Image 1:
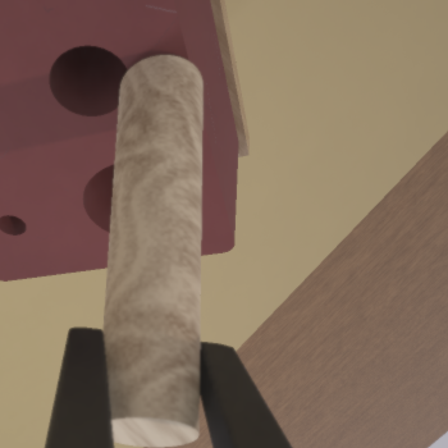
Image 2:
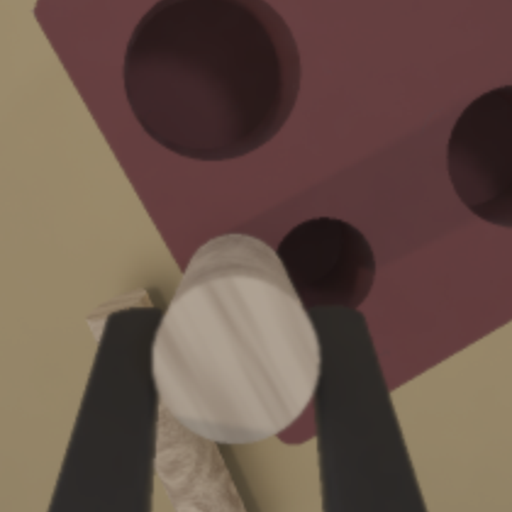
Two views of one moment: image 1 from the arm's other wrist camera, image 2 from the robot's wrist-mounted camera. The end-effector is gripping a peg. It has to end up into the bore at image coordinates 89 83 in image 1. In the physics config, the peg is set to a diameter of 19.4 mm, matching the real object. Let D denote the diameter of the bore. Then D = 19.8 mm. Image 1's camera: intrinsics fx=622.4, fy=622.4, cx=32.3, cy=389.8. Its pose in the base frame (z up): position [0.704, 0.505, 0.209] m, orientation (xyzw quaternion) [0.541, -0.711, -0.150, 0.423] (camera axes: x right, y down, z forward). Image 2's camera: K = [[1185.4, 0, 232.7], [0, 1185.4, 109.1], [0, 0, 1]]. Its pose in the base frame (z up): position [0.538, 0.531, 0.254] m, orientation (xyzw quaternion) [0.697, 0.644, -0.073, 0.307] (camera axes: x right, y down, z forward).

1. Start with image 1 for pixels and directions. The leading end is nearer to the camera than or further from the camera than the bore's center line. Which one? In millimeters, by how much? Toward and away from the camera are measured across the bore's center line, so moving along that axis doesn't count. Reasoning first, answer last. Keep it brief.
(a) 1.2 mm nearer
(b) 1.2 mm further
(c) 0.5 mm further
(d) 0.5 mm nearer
Image 1: leading end at (160, 89), bore at (89, 83)
Image 2: leading end at (235, 285), bore at (324, 268)
Let g be the gap along the axis, d the offset away from image 1's camera, and s the offset to the right in image 1
s ≈ 17.2 mm
In image 1 it looks -1.4 mm out along the axis: 0.63 g + 0.77 d - 0.06 s = -1.4
In image 2 it looks -9.0 mm out along the axis: 0.21 g - 0.78 d - 0.59 s = -9.0
Solving: g = 0.9 mm, d = -1.2 mm
Answer: a
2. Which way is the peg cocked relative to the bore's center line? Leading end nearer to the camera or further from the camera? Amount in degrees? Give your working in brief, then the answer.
If it were straight, the peg would be seen about 39° from end-on
It's seen about 44° from end-on
Its rear end leans 44 - 39 = 5° further from the camera, so its leading end points nearer to the camera
Answer: Nearer, 5°
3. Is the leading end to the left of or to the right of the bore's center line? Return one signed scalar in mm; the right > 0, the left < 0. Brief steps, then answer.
Leading end at (160, 89), bore at (89, 83)
Gap along the axis ≈ 1.1 mm
Pushed straight in, it lands at (161, 86)
Its miss has a component of 71.8 px to the right
Scale that way ≈ 4.17 px/mm
Offset = 71.8 / 4.17 = 17.2 mm
Answer: 17.2
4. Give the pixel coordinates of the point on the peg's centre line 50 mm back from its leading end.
(153, 272)
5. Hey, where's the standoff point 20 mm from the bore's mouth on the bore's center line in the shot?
(78, 143)
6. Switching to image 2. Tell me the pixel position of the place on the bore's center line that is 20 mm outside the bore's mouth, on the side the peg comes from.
(340, 287)
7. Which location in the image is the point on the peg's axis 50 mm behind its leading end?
(235, 320)
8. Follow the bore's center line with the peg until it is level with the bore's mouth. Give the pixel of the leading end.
(234, 284)
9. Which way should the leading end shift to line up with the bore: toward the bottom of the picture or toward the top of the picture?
Up
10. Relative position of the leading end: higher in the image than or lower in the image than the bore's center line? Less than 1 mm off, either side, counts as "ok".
Lower
